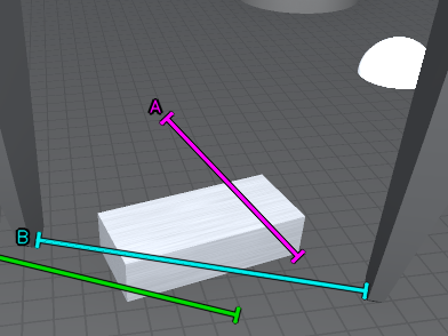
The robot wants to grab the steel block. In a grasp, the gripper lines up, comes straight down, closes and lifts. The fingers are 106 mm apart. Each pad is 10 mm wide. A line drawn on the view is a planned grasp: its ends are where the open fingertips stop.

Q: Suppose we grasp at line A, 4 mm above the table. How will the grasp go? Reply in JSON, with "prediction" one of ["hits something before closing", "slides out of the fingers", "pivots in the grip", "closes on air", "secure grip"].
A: {"prediction": "slides out of the fingers"}
